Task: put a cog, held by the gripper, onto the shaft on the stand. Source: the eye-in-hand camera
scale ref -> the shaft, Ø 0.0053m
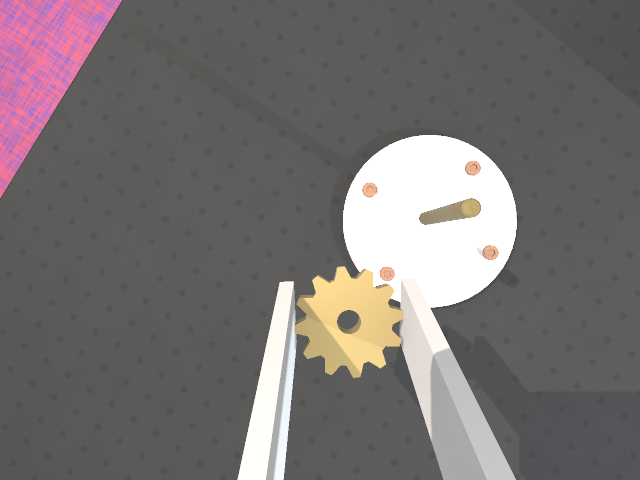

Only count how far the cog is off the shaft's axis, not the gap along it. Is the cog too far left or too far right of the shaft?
left

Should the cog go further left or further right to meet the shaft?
right

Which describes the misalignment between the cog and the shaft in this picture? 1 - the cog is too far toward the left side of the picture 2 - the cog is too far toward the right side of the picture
1

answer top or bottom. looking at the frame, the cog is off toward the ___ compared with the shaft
bottom
